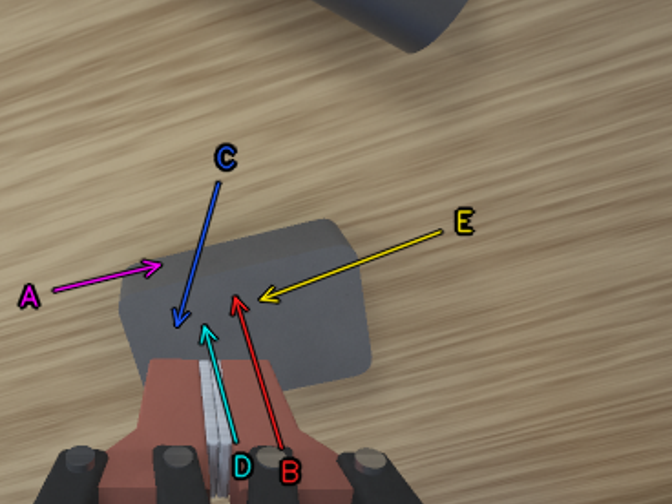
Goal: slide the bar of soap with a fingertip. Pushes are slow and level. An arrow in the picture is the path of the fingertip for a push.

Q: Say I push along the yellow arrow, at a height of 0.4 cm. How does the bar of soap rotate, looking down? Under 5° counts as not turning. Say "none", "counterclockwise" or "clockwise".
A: none
